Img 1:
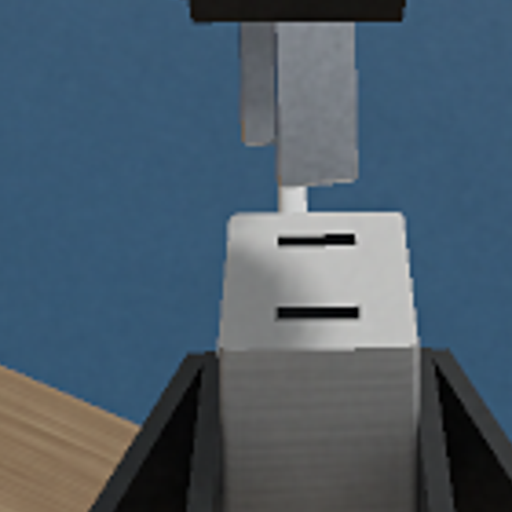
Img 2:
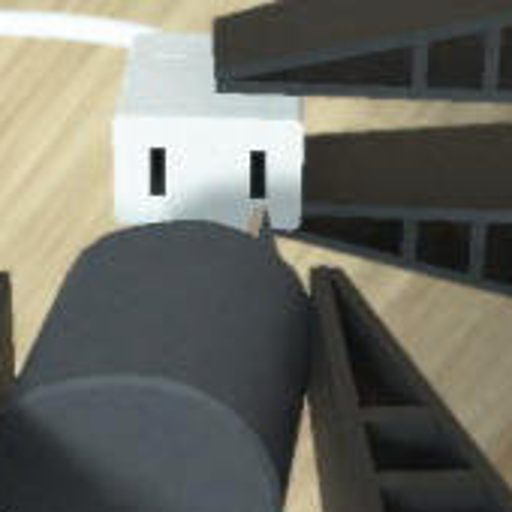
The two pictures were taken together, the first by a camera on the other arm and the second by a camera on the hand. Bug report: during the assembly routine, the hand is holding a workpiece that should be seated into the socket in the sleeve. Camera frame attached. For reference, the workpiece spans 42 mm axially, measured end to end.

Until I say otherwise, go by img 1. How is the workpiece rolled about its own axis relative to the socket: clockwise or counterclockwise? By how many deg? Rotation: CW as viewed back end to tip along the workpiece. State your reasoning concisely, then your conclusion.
Across its tip, its midline runs from (260, 166) to (333, 158)
Matched to the socket, that would run from (259, 163) to (335, 161)
So it's rolled about 15° counterclockwise
Final answer: Counterclockwise, 15°
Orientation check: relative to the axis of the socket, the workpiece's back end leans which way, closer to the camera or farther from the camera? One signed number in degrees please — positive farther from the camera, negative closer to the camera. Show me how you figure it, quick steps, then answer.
If it were straight, the workpiece would be seen about 66° from end-on
It's seen about 74° from end-on
Its back end leans 74 - 66 = 8° farther from the camera, so its tip points closer to the camera
Final answer: 8
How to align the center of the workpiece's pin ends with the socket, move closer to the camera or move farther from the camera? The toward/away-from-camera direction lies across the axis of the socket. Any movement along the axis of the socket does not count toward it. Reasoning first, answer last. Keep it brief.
Img 1: tip at (297, 162), socket at (317, 275)
Img 2: tip at (215, 234), socket at (207, 173)
Let g be the gap along the axis, d the offset away from img 1's camera, and s the offset to the right in img 1
s ≈ -1.5 mm
In img 1 it looks 9.0 mm out along the axis: 0.88 g + 0.47 d = 9.0
In img 2 it looks 1.7 mm across the axis (right is positive): -1.0 d - 0.09 s = 1.7
Solving: g = 11.1 mm, d = -1.6 mm
Final answer: Farther
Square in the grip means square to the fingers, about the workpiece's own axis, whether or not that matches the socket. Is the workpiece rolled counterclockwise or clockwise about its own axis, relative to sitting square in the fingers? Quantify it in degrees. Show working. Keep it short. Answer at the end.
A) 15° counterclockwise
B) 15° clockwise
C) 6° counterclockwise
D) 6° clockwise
Across its tip, its midline runs from (260, 166) to (333, 158)
Square in the fingers, that would run from (259, 163) to (335, 161)
So it's rolled about 15° counterclockwise
Final answer: A
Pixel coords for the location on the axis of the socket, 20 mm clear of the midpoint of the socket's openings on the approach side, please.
(314, 52)
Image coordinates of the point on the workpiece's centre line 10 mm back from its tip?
(294, 43)
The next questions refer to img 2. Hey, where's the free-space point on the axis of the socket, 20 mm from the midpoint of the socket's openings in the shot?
(198, 267)
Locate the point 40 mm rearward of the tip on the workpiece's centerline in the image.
(135, 477)
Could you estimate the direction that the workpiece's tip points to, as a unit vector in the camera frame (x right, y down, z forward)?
[0.19, -0.34, 0.92]
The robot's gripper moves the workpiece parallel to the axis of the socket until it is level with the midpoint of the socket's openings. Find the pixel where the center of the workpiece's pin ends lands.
(219, 184)
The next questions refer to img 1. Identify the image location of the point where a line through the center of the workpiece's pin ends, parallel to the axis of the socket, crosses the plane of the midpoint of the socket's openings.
(299, 284)
